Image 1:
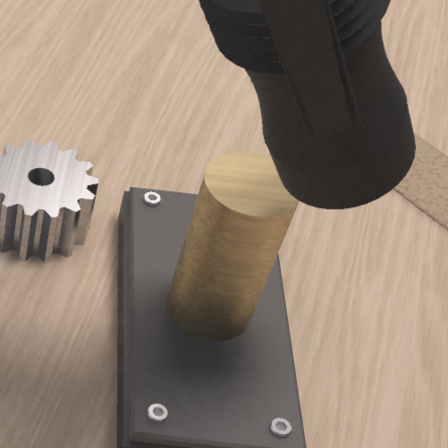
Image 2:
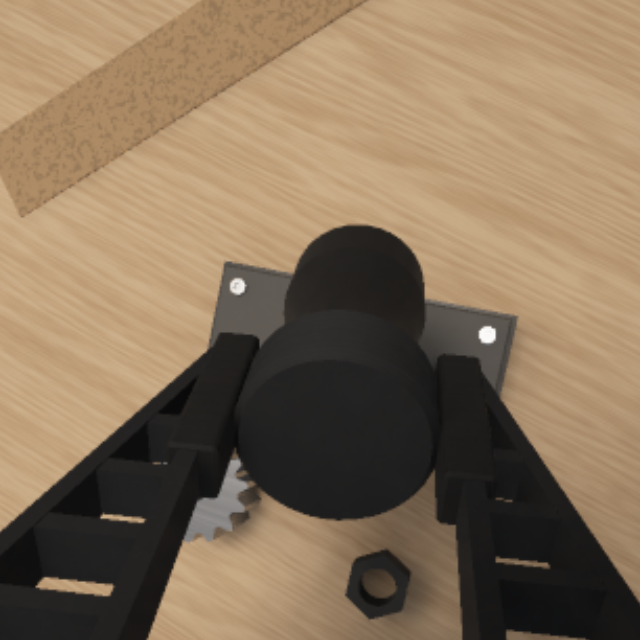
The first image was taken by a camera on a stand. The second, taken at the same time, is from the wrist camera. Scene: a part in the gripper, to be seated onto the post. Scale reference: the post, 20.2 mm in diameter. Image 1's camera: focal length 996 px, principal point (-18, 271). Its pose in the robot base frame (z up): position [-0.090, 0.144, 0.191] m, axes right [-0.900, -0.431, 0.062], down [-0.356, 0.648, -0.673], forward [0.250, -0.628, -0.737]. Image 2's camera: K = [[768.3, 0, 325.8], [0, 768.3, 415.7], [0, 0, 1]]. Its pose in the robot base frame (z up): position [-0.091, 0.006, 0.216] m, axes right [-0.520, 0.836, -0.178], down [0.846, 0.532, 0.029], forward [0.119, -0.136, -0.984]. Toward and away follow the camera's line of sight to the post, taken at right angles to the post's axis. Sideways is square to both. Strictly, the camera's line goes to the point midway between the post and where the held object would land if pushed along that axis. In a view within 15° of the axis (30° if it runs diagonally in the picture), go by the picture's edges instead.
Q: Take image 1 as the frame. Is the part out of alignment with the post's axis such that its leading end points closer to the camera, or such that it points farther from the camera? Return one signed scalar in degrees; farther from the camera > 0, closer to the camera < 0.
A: 20

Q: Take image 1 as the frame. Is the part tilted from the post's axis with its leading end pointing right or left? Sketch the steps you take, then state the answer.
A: Leading end at (345, 156)
10 mm back along its center line: (335, 123)
If it were straight, that would be at (362, 115)
The difference has a component of 22.7 px left
At about 5.6 px/mm, that's 22.7 / 5.6 = 4.1 mm
Its rear end leans asin(4.1 / 10) = 24° that way, so its leading end points right
Answer: right

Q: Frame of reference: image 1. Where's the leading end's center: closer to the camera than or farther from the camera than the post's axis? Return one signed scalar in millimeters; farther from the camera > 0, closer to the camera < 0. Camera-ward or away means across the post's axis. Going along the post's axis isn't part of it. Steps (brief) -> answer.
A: Leading end at (345, 156), post at (252, 183)
Gap along the axis ≈ 14.9 mm
Pushed straight on, it lands at (321, 211)
Its miss has a component of 4.2 px closer to the camera
Scale that way ≈ 3.13 px/mm
Offset = 4.2 / 3.13 = 1.3 mm
Answer: -1.3
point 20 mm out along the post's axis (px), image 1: (279, 107)
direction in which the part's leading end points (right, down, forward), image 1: [0.45, 0.51, 0.73]
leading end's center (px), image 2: (358, 287)
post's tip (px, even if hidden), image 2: (326, 353)
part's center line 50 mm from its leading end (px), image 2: (336, 430)
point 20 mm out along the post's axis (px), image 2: (307, 348)
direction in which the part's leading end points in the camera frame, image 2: [0.10, -0.54, 0.84]
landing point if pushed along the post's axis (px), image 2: (367, 297)

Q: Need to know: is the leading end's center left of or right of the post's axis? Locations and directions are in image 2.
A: right

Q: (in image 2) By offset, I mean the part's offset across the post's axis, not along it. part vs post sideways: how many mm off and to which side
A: 8.9 mm, right
